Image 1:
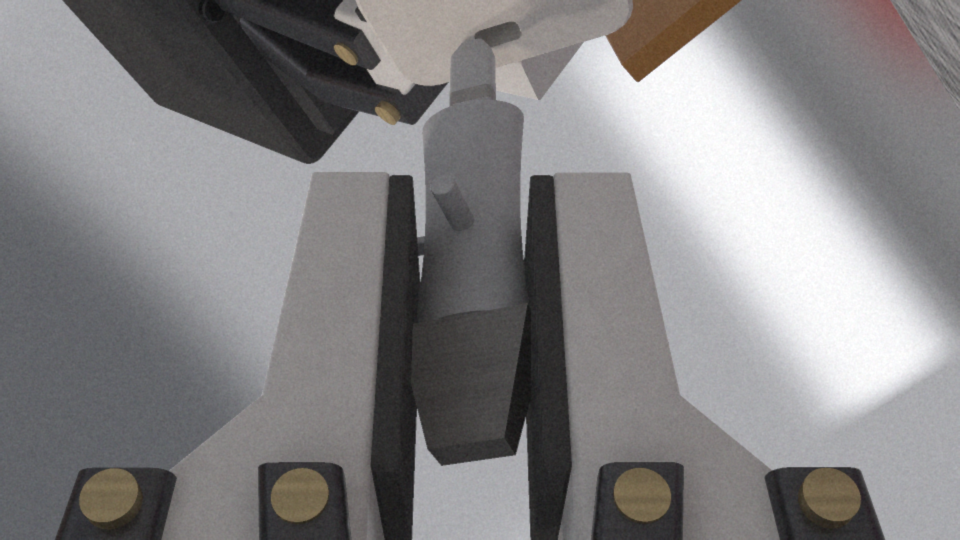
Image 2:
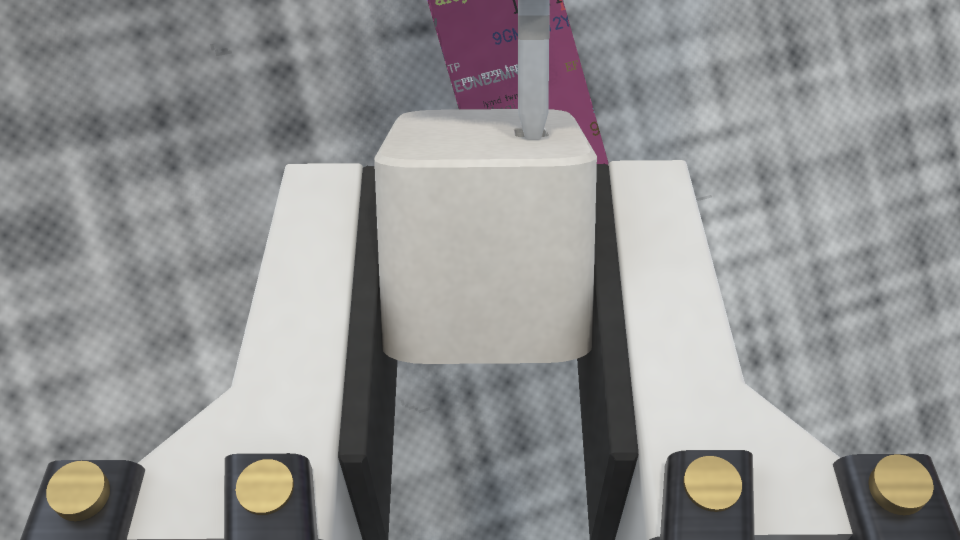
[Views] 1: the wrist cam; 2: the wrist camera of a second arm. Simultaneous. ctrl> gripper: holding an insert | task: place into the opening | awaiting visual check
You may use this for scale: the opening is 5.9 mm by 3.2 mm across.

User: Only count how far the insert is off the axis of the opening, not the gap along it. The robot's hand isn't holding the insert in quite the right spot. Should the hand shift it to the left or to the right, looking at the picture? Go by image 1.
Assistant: It should shift it to the right.
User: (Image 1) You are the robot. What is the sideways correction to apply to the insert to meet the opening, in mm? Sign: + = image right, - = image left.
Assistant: +3.3 mm
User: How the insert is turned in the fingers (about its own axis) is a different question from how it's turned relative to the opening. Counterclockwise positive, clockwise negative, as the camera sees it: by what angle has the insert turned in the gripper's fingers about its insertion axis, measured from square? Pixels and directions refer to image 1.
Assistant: 18°
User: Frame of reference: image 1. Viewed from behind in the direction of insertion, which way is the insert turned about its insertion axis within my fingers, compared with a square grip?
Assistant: Anticlockwise
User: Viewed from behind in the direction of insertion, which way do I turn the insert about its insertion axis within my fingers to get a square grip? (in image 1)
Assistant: Clockwise
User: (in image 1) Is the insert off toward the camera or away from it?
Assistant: away
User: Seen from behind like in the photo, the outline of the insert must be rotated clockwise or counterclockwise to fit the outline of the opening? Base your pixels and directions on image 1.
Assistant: counterclockwise
